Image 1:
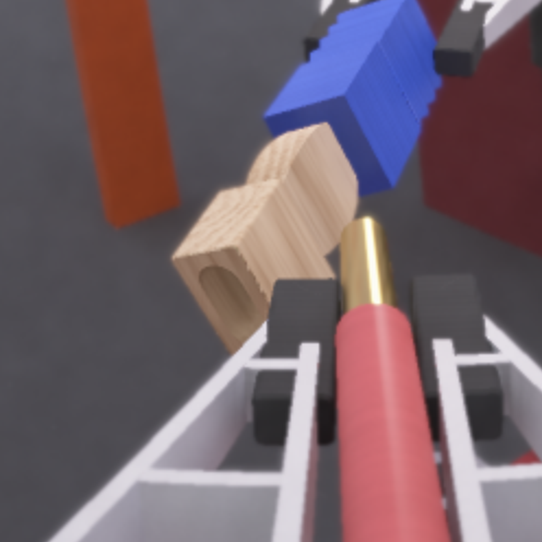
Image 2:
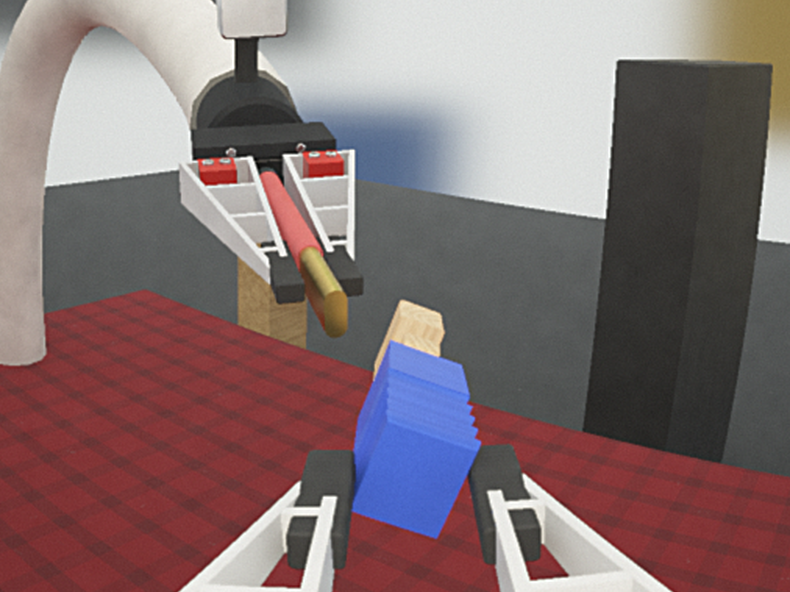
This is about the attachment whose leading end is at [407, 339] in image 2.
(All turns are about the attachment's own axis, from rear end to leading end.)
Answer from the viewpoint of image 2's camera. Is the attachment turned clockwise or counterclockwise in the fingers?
clockwise
